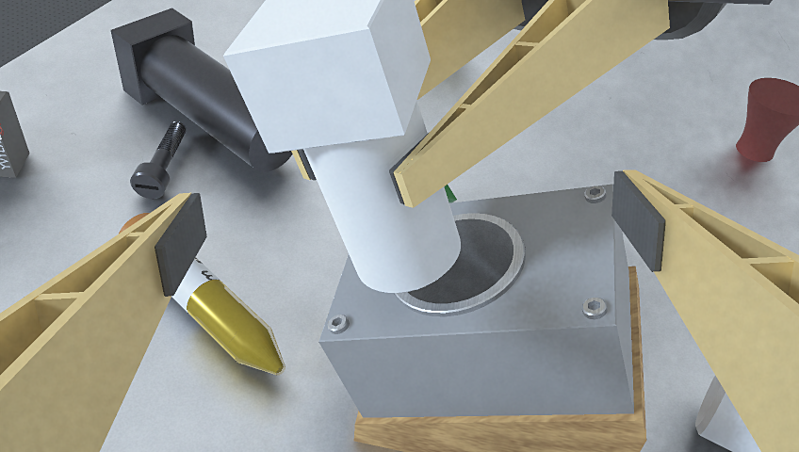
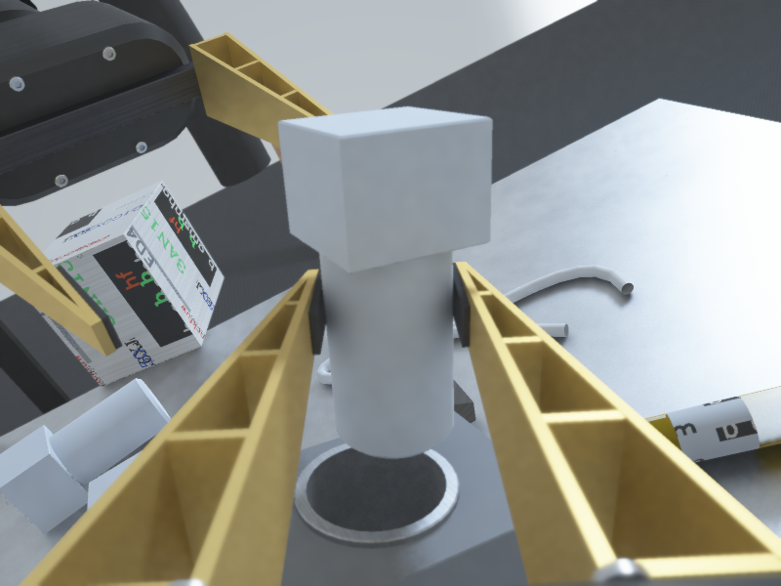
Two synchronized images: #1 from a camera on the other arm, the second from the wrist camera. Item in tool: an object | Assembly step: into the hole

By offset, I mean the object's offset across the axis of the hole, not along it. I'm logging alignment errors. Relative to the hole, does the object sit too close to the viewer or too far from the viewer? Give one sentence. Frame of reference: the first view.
It sits too close to the viewer.

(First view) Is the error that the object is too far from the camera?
No

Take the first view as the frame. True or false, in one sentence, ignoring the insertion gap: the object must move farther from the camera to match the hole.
True, it must move farther from the camera.

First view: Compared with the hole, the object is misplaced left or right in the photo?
Left

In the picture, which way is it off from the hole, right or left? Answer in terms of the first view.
left

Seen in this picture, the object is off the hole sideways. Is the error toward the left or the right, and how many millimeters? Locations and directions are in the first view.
Toward the left, 12.6 mm

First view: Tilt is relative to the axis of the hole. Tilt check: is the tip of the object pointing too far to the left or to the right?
left

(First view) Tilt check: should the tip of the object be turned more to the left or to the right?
right

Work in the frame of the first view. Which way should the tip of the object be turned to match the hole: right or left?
Right
